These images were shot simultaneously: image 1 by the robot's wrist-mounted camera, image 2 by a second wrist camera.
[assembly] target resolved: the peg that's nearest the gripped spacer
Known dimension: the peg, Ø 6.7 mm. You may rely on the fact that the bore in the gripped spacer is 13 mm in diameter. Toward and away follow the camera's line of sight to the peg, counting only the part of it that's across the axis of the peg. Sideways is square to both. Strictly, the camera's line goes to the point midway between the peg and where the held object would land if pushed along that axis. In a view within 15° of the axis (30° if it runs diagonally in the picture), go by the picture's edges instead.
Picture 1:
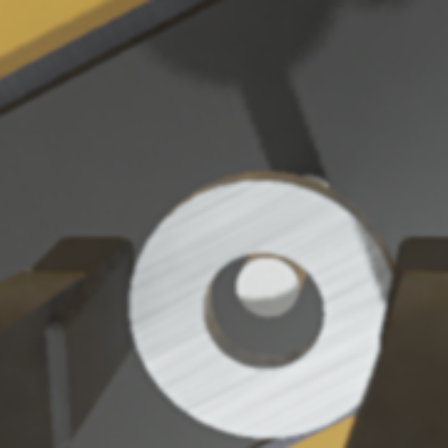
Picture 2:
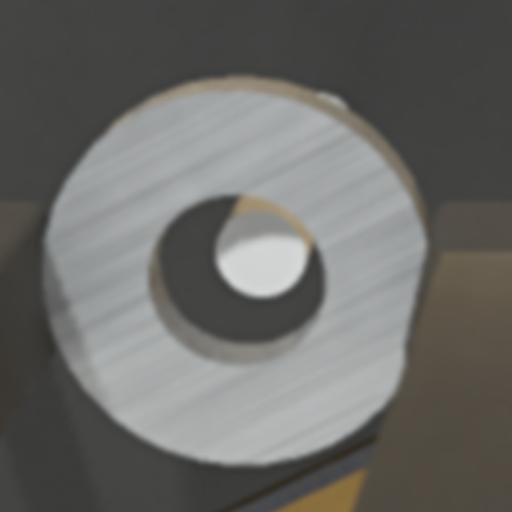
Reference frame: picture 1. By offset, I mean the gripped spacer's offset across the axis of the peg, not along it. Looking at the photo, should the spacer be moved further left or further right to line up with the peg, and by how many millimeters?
Further left, 1 mm
